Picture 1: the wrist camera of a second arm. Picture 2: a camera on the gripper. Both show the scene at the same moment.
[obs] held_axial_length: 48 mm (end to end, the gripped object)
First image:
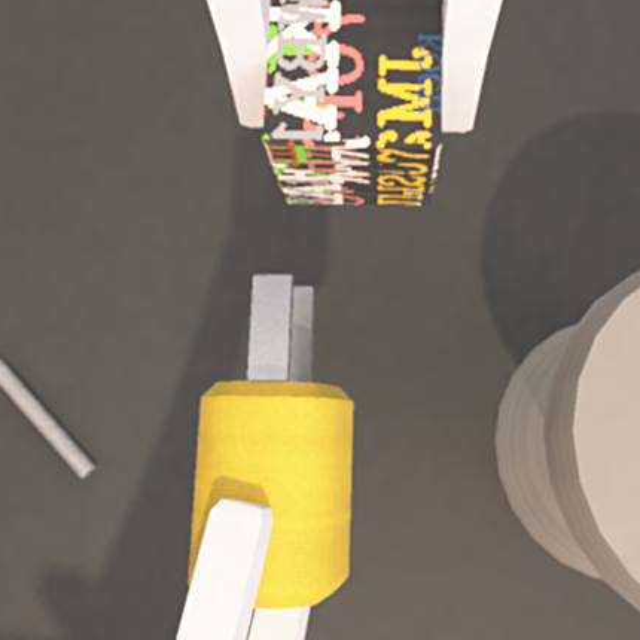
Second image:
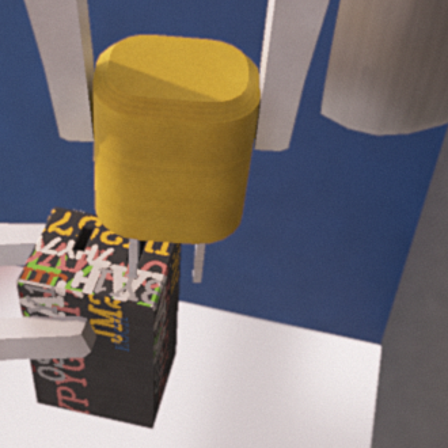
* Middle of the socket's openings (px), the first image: (378, 180)
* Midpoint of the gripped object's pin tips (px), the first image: (285, 280)
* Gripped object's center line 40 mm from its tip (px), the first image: (273, 536)
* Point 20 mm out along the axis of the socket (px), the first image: (374, 311)
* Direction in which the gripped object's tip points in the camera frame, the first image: [0.02, -0.97, 0.26]
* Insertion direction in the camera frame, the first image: [0.02, -0.96, 0.28]
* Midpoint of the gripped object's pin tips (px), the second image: (165, 269)
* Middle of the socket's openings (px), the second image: (110, 243)
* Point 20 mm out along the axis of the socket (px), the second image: (107, 177)
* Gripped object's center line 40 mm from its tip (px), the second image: (176, 109)
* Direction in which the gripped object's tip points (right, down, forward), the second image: [-0.08, 0.70, 0.71]
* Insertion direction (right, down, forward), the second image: [-0.05, 0.70, 0.71]
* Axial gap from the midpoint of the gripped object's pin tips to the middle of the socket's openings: 12.6 mm
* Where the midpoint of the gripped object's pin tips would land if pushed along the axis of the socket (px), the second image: (164, 309)
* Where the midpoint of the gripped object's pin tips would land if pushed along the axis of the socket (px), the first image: (289, 207)
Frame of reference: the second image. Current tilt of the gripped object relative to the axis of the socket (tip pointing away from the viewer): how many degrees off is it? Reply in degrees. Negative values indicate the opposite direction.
0
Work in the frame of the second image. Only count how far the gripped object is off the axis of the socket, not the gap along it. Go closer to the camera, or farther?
Farther.
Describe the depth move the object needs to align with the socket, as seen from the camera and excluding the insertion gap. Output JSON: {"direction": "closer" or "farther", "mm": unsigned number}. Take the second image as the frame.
{"direction": "farther", "mm": 19.3}
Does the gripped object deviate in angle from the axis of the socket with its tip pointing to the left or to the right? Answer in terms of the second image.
Left
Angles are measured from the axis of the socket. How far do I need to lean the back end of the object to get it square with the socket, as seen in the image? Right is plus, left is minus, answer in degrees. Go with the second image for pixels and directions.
-2°
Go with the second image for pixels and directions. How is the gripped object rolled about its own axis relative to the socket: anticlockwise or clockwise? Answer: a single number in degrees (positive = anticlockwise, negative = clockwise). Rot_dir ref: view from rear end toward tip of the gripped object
11
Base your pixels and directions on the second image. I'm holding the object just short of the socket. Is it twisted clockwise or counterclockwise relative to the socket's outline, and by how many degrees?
Counterclockwise, 11 degrees.
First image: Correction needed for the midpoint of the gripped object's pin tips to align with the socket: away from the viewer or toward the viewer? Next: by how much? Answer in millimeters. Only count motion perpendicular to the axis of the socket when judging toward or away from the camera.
Toward, 17.5 mm
